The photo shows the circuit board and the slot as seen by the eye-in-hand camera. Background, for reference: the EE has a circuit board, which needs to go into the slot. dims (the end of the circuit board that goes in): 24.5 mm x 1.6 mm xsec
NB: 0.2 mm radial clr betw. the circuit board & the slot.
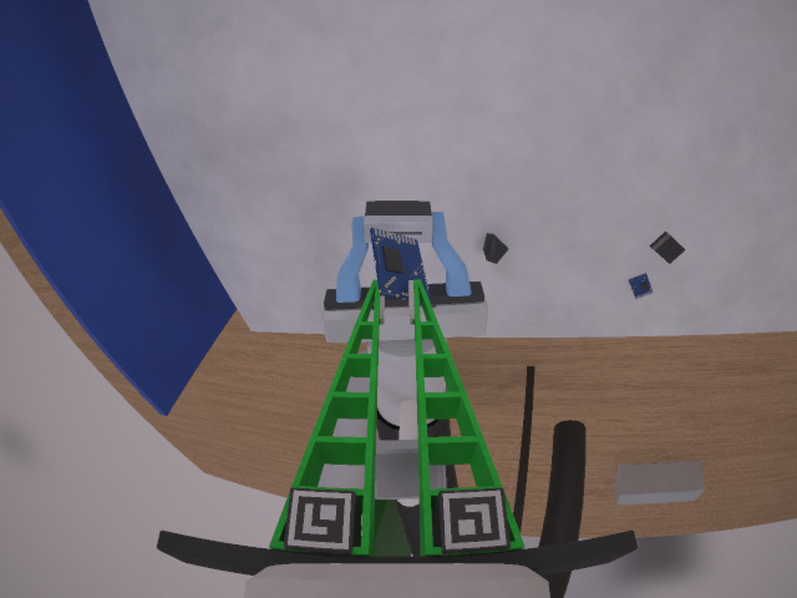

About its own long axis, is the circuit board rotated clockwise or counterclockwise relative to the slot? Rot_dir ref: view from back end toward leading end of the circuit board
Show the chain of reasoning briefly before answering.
Across its leading end, its midline runs from (370, 228) to (416, 239)
Matched to the slot, that would run from (367, 237) to (420, 231)
So it's rolled about 30° clockwise
=> clockwise

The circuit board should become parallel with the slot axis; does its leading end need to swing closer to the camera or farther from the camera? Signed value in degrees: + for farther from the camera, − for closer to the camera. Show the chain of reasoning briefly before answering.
Leading end at (394, 234)
30 mm back along its center line: (405, 291)
If it were straight, that would be at (393, 277)
The difference has a component of 16.4 px farther from the camera
At about 1.84 px/mm, that's 16.4 / 1.84 = 8.9 mm
Its back end leans asin(8.9 / 30) = 17° that way, so its leading end points closer to the camera
=> +17

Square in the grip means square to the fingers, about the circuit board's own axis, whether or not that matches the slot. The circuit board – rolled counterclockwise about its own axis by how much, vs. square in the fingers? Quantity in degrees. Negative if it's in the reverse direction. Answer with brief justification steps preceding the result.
Across its leading end, its midline runs from (370, 228) to (416, 239)
Square in the fingers, that would run from (367, 237) to (420, 231)
So it's rolled about 32° clockwise
=> -32

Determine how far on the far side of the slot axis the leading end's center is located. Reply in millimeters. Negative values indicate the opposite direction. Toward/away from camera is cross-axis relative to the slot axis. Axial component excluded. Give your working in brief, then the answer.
Leading end at (394, 234), slot at (398, 233)
Gap along the axis ≈ 24.7 mm
Pushed straight in, it lands at (394, 206)
Its miss has a component of 27.2 px closer to the camera
Scale that way ≈ 1.63 px/mm
Offset = 27.2 / 1.63 = 16.7 mm
=> -16.7

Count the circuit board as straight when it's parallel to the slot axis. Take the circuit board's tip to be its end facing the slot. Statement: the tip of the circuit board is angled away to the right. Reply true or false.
false

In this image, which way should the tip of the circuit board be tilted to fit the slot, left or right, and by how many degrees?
Right, 9 degrees
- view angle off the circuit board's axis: 53°
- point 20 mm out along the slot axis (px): (398, 256)
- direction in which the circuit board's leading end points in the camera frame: [-0.15, -0.86, 0.48]
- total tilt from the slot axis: 20°
